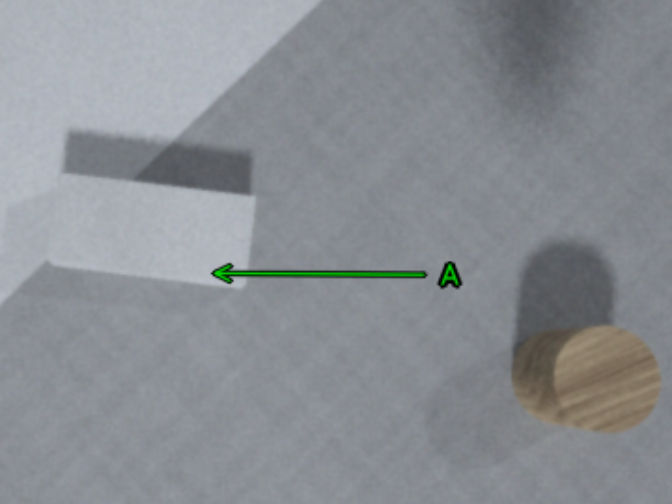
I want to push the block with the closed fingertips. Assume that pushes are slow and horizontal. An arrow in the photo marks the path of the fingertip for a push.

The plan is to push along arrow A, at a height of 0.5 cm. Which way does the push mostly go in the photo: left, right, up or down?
left

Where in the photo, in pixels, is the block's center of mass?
(151, 232)

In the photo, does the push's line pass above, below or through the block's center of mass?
Below it

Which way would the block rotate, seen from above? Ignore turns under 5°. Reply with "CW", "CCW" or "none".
CW
